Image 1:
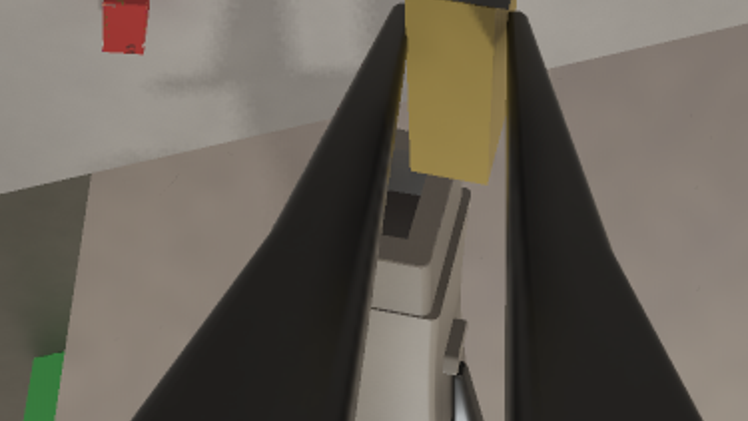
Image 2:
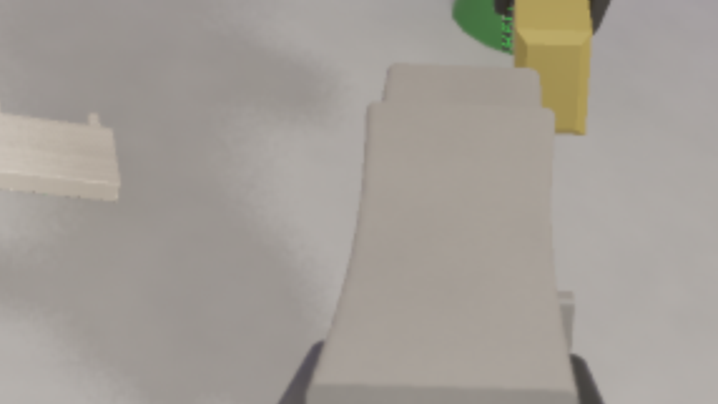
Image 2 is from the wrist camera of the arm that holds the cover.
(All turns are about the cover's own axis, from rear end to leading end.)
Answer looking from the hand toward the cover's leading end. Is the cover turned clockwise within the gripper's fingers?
No
